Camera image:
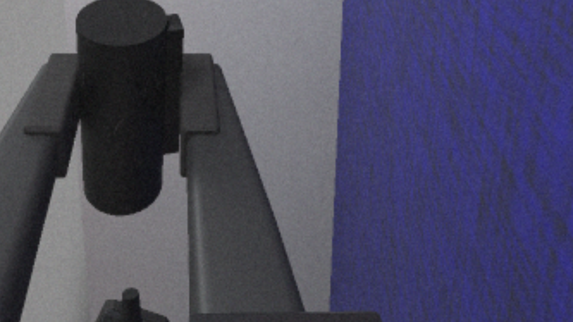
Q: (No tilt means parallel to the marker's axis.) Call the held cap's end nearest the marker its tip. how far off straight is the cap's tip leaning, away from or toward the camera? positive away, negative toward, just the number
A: +21°
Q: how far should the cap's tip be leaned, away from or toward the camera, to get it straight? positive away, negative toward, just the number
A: -21°
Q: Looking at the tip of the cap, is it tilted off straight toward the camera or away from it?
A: Away
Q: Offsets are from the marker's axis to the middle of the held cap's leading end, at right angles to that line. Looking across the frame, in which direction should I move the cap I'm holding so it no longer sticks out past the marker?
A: To the right.
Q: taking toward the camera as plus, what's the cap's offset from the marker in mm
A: -1.3 mm
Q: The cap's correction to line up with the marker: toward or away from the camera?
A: Toward
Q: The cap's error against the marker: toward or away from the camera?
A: Away
